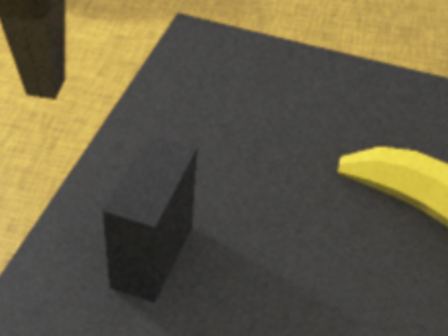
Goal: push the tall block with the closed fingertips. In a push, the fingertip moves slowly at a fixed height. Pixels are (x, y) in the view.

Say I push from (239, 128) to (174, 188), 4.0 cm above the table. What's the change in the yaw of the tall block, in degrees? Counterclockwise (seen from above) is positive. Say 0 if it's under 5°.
0
